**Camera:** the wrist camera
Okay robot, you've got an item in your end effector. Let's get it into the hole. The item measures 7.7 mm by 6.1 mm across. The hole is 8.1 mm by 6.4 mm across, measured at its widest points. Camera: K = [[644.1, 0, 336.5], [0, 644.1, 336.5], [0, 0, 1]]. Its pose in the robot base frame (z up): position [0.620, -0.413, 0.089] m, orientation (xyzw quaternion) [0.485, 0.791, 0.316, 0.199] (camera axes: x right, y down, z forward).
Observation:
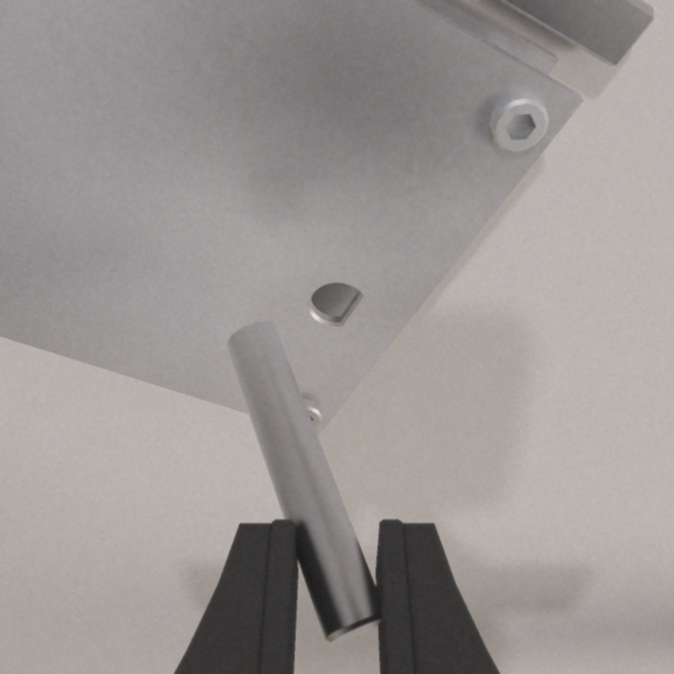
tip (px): (255, 336)
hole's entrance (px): (336, 305)
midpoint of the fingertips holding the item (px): (336, 544)
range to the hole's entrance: 9.9 cm
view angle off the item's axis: 59°
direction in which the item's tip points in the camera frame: [-0.36, -0.80, 0.48]
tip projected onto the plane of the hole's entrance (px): (267, 255)
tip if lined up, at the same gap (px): (335, 386)

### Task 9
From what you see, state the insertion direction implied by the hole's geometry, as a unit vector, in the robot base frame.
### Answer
[0.00, 0.00, -1.00]

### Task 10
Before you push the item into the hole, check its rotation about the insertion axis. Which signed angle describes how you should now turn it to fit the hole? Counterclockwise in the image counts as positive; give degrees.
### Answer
-27°

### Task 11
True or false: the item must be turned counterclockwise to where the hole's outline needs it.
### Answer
False

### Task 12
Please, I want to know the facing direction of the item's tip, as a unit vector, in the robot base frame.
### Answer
[-0.06, -0.44, -0.90]

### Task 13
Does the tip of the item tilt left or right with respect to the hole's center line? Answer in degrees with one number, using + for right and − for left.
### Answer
-23

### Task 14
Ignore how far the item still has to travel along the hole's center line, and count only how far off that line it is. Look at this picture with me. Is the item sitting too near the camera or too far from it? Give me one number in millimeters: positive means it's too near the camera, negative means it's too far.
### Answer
+8.3 mm

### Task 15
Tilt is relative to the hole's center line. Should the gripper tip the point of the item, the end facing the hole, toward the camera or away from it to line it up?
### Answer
Away from it
